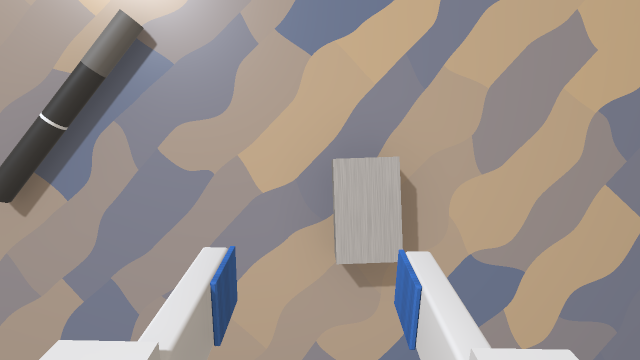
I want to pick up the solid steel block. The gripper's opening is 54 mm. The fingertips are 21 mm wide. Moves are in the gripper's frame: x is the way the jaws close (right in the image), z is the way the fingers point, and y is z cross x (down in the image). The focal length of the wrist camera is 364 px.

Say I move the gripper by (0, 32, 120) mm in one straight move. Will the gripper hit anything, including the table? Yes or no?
Yes

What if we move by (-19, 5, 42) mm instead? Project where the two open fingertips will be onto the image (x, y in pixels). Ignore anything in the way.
(216, 235) and (335, 237)

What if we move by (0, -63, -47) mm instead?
(160, 80) and (480, 87)
